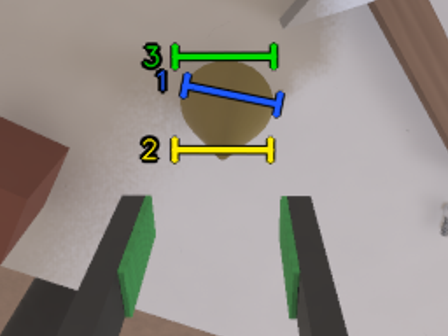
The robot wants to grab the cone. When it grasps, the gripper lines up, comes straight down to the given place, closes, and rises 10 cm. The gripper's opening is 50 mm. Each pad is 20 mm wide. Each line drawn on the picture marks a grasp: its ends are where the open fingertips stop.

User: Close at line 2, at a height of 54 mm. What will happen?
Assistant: It's held firmly, and lifts cleanly.
